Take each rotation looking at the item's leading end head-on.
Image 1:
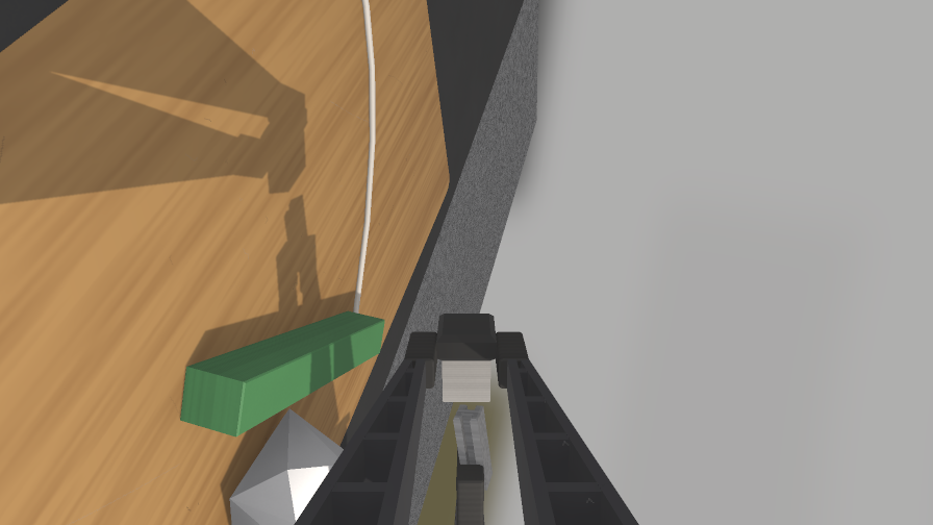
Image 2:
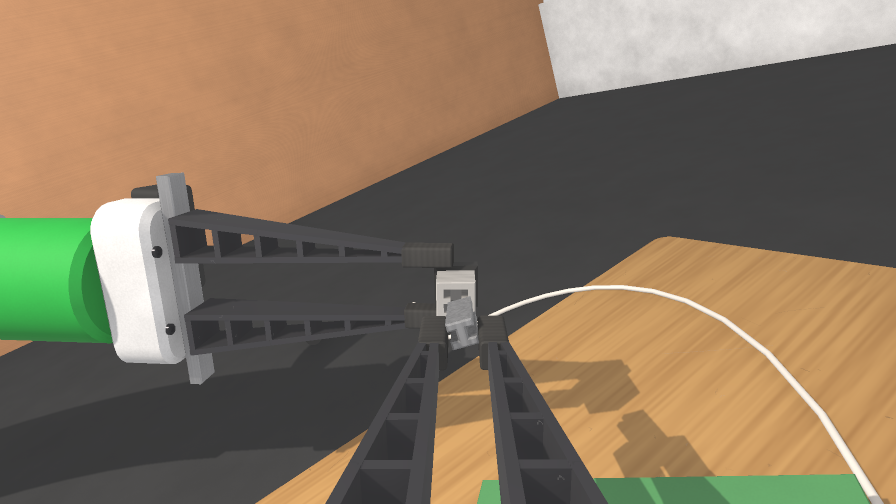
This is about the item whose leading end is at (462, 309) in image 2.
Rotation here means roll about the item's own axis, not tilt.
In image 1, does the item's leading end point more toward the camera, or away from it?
Toward

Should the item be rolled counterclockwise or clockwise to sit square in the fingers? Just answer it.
Counterclockwise

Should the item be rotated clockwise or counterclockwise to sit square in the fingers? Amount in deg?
Counterclockwise, 15.6 degrees
